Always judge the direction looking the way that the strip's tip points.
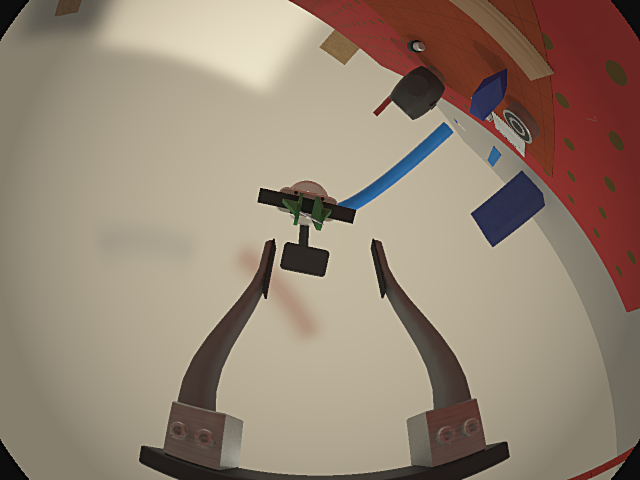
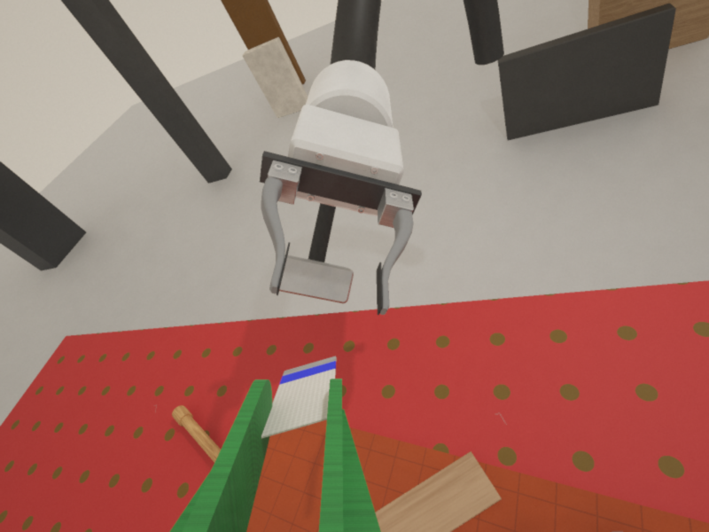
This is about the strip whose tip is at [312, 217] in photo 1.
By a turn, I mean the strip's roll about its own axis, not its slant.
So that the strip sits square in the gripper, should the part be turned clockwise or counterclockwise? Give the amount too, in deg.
clockwise, 16.4 degrees
